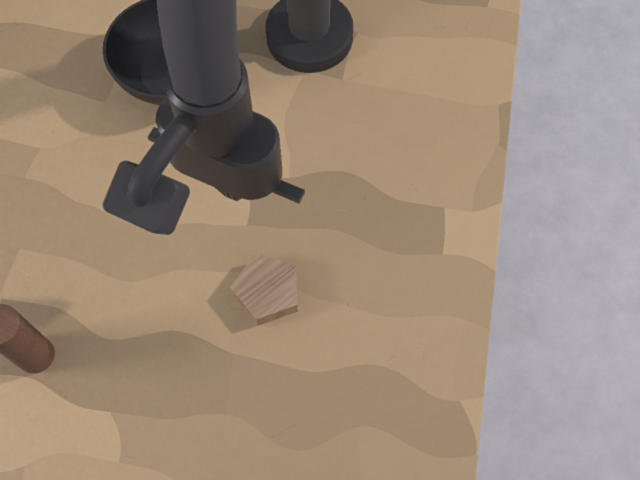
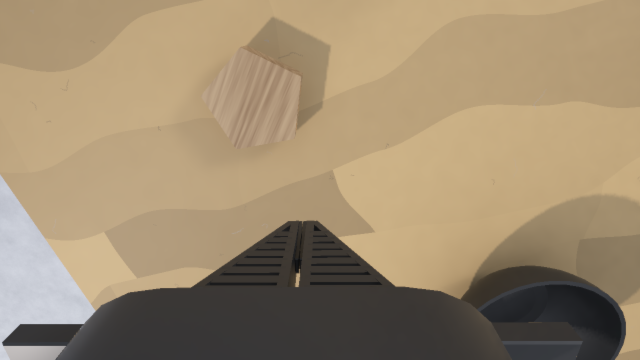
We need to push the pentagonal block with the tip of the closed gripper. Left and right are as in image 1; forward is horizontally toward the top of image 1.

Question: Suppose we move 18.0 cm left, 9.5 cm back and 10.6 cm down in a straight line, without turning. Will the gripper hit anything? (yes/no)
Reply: yes
